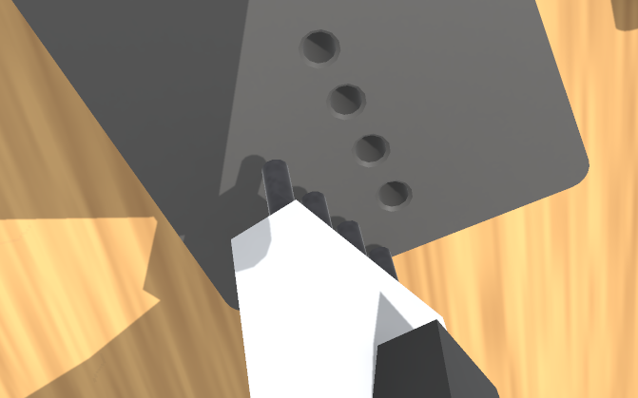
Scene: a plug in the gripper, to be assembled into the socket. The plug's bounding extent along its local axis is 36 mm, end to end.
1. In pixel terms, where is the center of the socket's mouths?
(358, 126)
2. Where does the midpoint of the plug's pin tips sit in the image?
(330, 214)
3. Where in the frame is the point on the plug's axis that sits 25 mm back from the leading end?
(370, 383)
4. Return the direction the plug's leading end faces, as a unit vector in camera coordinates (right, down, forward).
[-0.17, -0.72, 0.67]
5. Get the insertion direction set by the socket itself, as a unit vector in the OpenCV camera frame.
[-0.05, -0.55, 0.84]
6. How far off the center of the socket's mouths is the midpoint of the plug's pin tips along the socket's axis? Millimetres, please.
5.1 mm
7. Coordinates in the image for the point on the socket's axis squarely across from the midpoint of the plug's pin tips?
(362, 146)
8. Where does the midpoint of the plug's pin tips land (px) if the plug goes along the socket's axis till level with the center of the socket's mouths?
(328, 192)
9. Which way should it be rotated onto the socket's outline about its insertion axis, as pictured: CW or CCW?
CW
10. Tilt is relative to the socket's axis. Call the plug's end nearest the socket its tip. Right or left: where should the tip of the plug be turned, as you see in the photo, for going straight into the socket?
right
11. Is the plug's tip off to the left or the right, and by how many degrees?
The left, 5°
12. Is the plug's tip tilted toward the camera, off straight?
Yes.
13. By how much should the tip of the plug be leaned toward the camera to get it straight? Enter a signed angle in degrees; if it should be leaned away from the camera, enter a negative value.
-15°
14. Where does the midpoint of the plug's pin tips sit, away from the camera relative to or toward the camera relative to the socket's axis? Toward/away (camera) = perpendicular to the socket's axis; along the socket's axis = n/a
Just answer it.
away
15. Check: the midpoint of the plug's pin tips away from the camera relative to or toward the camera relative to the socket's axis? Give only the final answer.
away
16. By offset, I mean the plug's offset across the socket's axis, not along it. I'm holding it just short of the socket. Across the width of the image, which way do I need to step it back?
To the right.
